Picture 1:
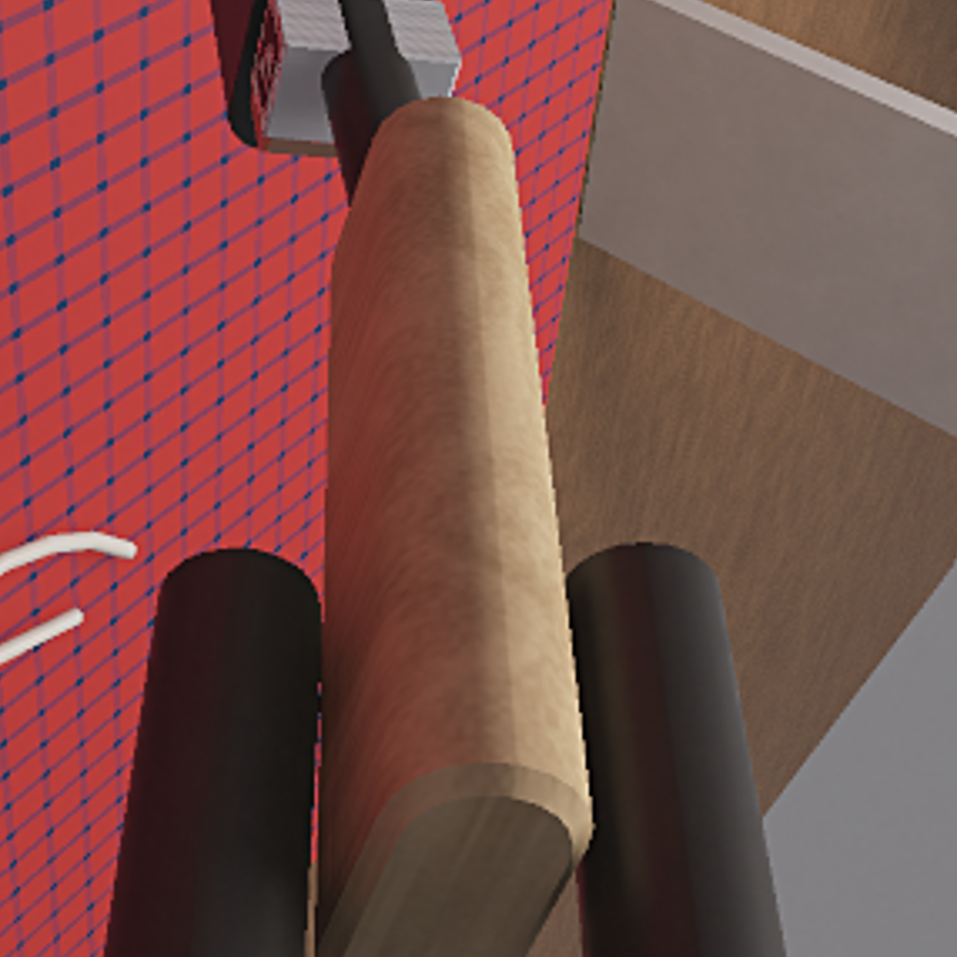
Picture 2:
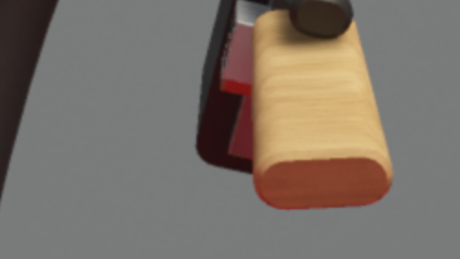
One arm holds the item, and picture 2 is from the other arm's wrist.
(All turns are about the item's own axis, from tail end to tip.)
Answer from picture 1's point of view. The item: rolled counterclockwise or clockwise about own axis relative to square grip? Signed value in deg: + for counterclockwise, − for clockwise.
-18
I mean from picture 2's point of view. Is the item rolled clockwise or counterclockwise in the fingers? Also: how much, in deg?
counterclockwise, 18°
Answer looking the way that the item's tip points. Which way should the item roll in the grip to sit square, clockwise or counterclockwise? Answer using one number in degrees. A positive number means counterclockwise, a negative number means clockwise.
18
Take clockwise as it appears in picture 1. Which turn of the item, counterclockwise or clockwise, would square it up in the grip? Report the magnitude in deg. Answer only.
counterclockwise, 18°
